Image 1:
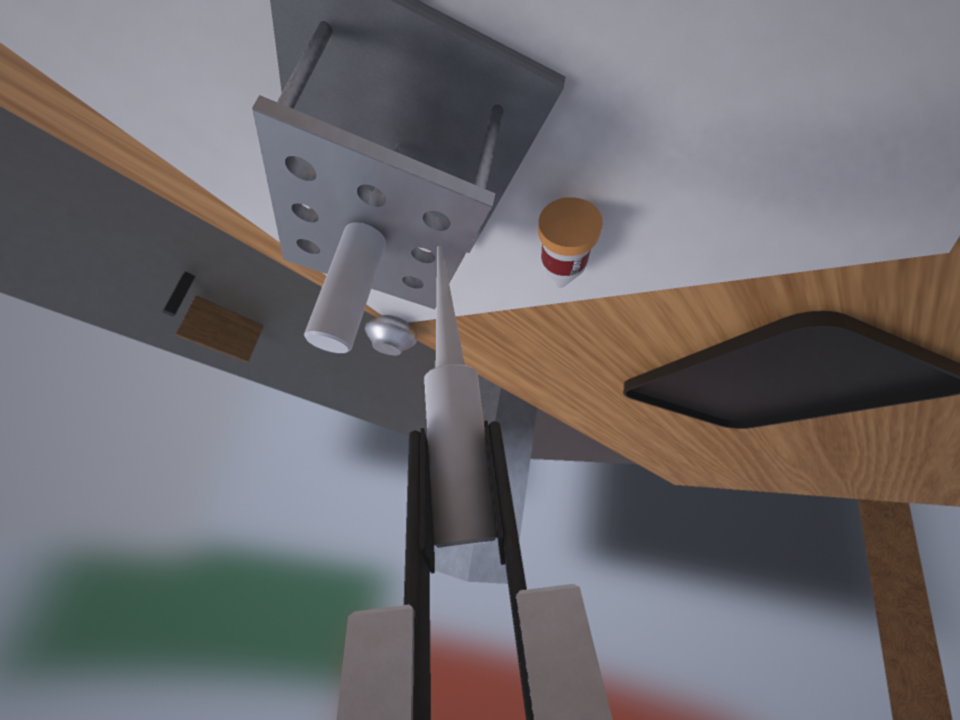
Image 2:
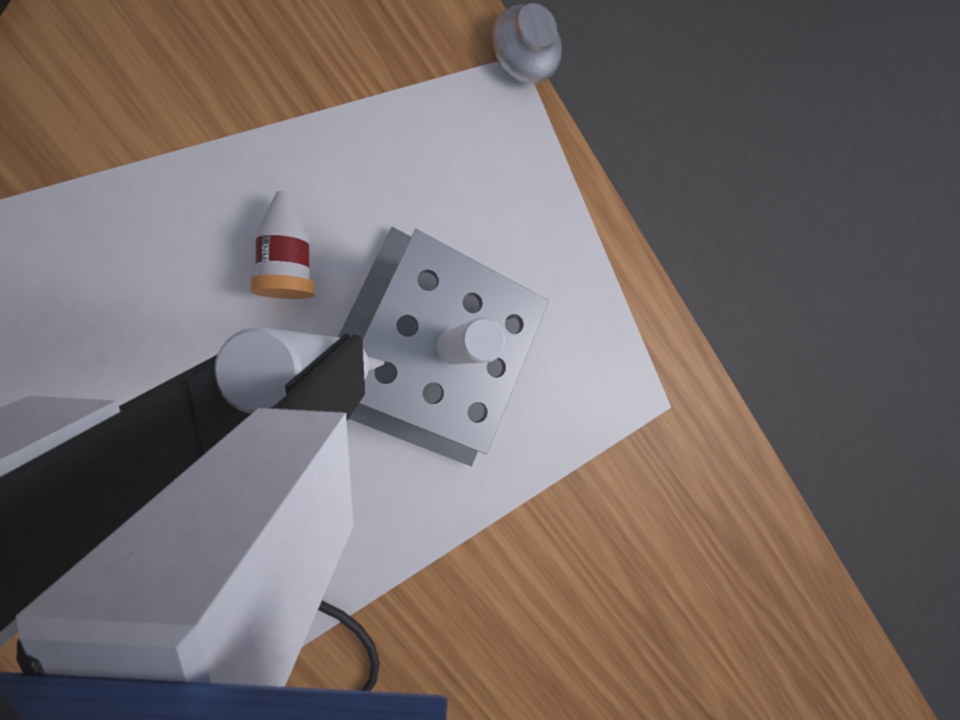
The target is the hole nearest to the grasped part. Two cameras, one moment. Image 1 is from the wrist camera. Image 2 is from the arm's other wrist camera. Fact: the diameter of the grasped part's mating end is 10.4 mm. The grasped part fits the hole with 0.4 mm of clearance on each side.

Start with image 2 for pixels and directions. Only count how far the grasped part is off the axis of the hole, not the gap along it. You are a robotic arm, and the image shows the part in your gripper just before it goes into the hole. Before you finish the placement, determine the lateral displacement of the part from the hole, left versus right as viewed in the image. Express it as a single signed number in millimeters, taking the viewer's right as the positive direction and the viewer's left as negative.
-2 mm
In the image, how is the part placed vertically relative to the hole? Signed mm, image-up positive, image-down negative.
+5 mm
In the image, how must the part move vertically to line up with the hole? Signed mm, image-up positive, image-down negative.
-5 mm
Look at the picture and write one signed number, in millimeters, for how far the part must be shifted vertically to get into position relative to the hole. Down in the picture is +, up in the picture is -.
+5 mm
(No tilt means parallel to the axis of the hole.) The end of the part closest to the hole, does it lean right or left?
It leans right.
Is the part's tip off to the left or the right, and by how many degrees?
The right, 17°
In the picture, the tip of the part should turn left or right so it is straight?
left
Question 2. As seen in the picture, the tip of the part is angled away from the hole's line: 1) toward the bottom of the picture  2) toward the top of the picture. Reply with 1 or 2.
2
